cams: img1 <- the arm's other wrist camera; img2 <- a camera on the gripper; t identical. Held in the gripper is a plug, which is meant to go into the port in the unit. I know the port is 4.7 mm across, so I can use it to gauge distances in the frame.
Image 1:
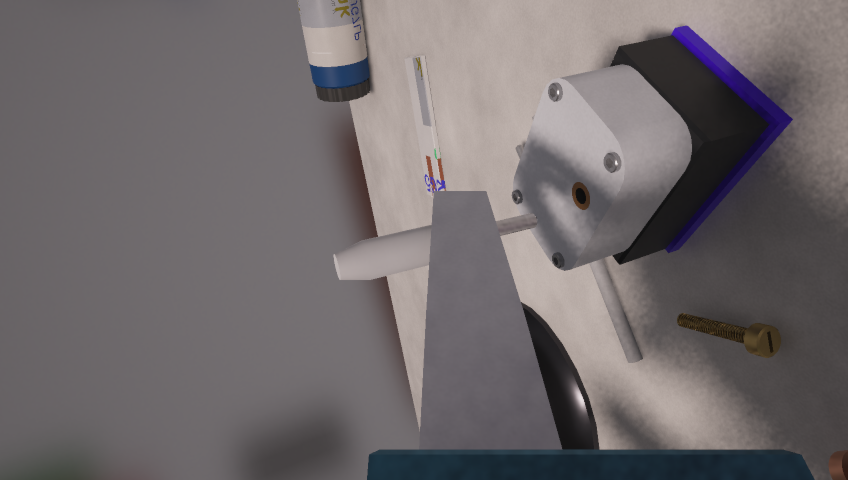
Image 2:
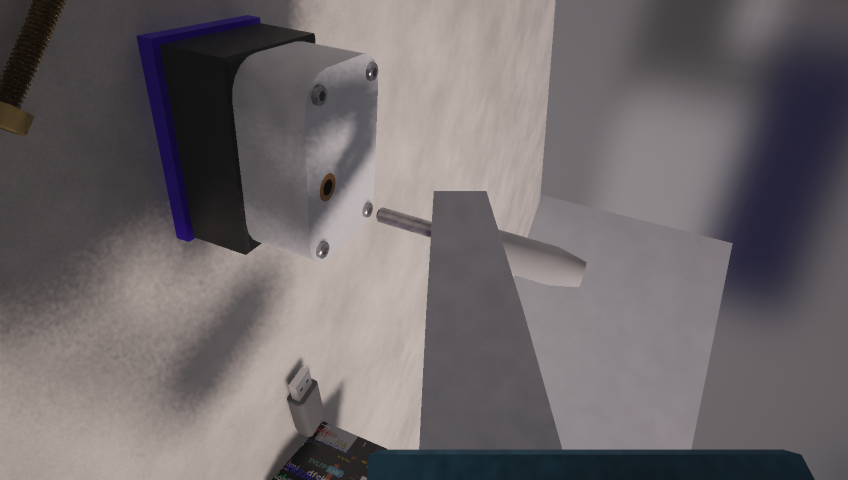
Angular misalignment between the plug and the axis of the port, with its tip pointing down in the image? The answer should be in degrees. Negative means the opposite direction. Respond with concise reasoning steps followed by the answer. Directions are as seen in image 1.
Tip at (534, 219)
50 mm back along its center line: (350, 263)
If it were straight, that would be at (352, 275)
The difference has a component of 11.6 px up in the image
At about 4.24 px/mm, that's 11.6 / 4.24 = 2.7 mm
Its rear end leans asin(2.7 / 50) = 3° that way, so its tip points down in the image
Final answer: 3
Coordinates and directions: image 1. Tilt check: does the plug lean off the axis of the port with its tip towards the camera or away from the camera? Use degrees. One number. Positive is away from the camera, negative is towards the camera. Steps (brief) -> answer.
Tip at (534, 219)
50 mm back along its center line: (350, 263)
If it were straight, that would be at (352, 275)
The difference has a component of 0.2 px towards the camera
At about 0.6 px/mm, that's 0.2 / 0.6 = 0.3 mm
Its rear end leans asin(0.3 / 50) = 0° that way
Final answer: 0
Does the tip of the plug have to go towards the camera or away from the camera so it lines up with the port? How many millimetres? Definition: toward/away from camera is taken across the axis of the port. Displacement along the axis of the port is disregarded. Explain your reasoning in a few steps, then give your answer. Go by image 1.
Image 1: tip at (534, 219), port at (580, 195)
Image 2: tip at (378, 213), port at (327, 187)
Let g be the gap along the axis, d the offset away from image 1's camera, and s the offset downward in image 1
s ≈ 2.6 mm
In image 1 it looks 12.8 mm out along the axis: 0.83 g + 0.56 d - 0.01 s = 12.8
In image 2 it looks 3.1 mm across the axis (down is positive): -1.0 d + 0.01 s = 3.1
Solving: g = 17.5 mm, d = -3.1 mm
Final answer: 3.1 mm away
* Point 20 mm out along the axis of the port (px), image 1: (518, 214)
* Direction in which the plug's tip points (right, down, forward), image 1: [0.93, -0.22, 0.29]
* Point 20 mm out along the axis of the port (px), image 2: (393, 206)
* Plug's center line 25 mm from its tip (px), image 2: (469, 241)
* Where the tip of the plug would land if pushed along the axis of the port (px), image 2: (320, 197)
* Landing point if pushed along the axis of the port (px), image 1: (589, 203)
